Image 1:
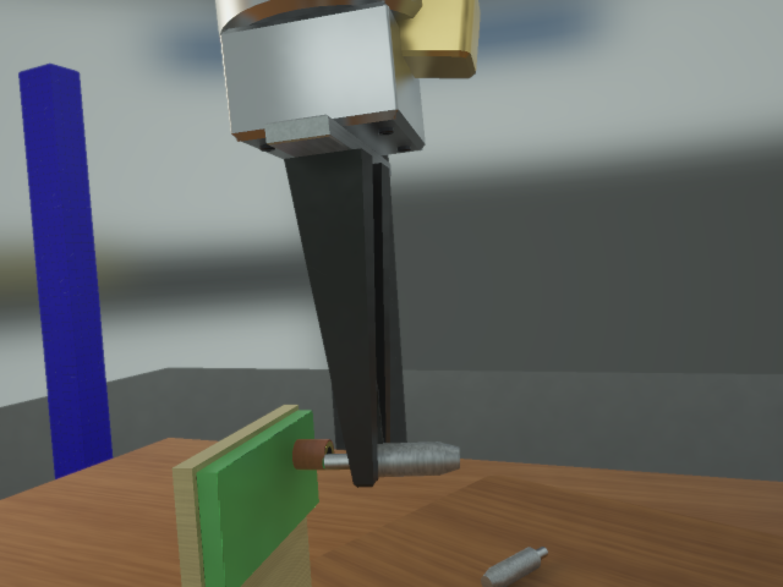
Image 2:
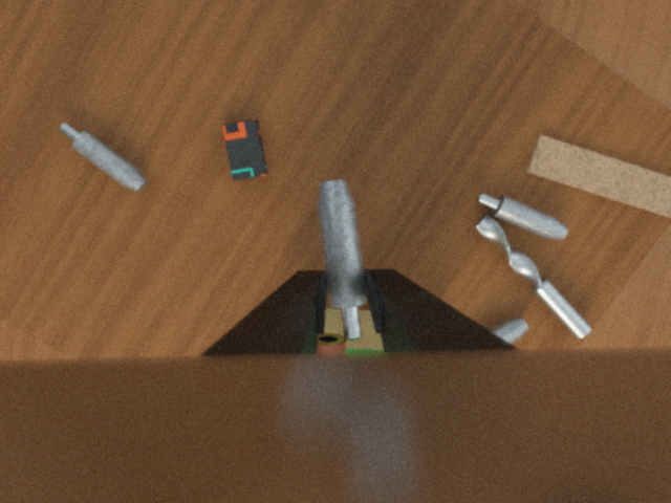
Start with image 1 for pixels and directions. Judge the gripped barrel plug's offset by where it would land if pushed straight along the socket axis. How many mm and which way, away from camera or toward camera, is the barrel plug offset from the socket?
7.1 mm toward the camera.
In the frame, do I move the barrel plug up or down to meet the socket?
up
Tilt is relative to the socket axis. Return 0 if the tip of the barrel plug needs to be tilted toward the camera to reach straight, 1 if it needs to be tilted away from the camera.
1
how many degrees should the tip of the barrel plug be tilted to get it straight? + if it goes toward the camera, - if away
-9.6°
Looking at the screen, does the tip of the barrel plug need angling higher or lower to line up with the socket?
Higher
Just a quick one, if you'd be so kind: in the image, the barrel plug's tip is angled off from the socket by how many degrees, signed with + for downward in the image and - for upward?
+2.5°
